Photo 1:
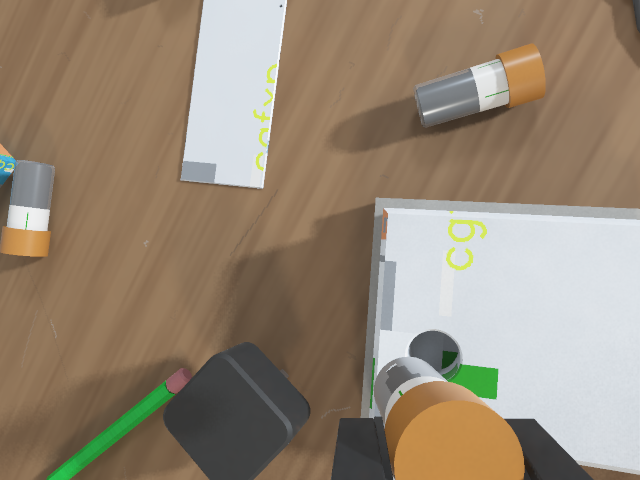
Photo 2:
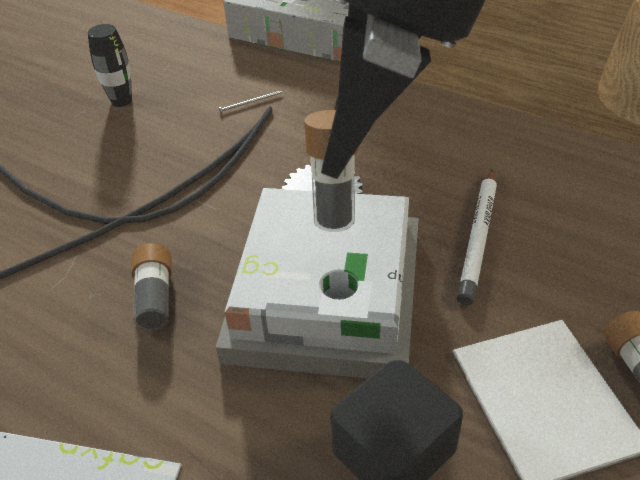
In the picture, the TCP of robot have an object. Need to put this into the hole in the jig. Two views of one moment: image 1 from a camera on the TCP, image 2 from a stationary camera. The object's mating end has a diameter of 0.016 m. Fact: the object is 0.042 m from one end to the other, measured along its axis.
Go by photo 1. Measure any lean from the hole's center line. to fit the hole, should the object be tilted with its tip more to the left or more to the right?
right

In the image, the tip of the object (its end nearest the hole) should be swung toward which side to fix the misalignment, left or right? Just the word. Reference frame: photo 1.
right

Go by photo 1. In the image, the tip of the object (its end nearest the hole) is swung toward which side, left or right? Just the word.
left

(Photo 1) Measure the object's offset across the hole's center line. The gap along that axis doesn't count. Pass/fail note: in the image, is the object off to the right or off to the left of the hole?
Off to the left

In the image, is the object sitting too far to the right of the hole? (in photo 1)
No

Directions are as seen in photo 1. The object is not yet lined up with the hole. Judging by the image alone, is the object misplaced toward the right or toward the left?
Toward the left
